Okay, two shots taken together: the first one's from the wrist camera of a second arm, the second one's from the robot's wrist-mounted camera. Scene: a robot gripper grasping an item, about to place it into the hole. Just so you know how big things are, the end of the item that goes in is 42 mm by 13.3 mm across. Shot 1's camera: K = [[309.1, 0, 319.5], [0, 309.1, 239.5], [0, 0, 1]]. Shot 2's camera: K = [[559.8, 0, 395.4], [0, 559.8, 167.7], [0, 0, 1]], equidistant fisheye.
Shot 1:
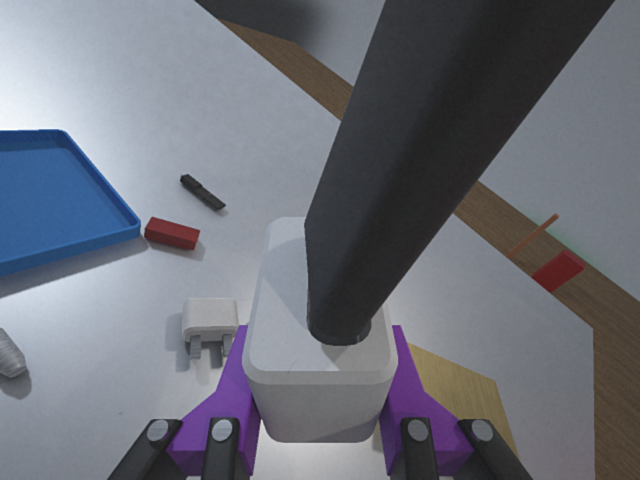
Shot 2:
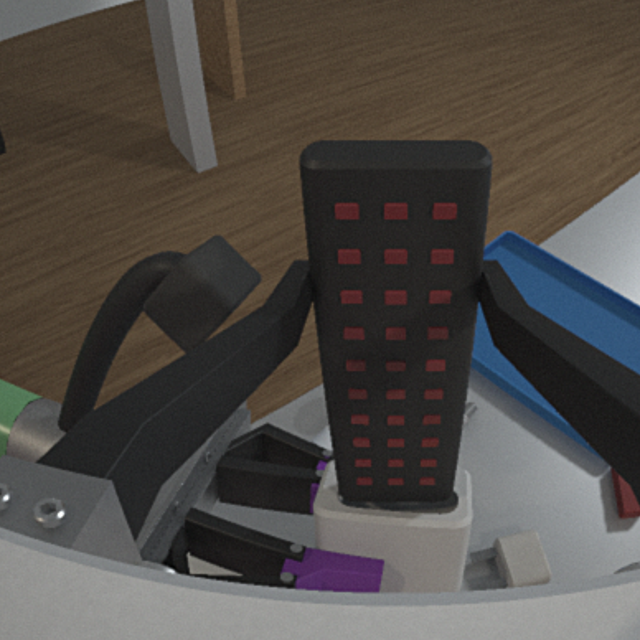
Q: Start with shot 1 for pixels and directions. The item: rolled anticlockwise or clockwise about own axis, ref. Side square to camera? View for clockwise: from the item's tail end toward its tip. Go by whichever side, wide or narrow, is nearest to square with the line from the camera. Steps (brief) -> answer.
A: Across its tip, its midline runs from (310, 267) to (347, 272)
Square to the camera, that would run from (311, 261) to (346, 278)
So it's rolled about 26° anticlockwise
Answer: anticlockwise
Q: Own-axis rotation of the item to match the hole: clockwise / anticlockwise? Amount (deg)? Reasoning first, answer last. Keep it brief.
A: Across its tip, its midline runs from (310, 267) to (347, 272)
Matched to the hole, that would run from (310, 265) to (347, 273)
So it's rolled about 5° anticlockwise
Answer: clockwise, 5°
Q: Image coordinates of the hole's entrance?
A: (336, 272)
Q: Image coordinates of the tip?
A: (329, 269)
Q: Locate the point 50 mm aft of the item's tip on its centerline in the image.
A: (423, 81)
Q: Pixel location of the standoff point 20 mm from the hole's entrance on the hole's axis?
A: (339, 216)
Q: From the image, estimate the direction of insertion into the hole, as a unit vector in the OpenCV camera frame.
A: [0.00, 0.74, 0.67]
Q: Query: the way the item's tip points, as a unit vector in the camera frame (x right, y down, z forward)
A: [-0.30, 0.70, 0.64]
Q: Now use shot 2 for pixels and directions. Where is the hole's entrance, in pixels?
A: (397, 497)
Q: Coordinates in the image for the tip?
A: (395, 489)
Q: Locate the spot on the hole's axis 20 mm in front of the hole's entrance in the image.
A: (399, 456)
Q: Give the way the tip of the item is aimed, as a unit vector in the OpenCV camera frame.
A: [0.00, 0.89, 0.45]
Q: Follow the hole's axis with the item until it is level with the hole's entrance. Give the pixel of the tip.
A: (395, 493)
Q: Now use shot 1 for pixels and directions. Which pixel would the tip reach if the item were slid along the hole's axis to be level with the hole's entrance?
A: (328, 275)
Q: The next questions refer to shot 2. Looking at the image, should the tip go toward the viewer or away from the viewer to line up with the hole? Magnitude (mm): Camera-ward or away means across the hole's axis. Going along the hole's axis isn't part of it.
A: toward, 2.2 mm
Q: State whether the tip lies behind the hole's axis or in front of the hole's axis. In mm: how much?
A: behind, 2.2 mm
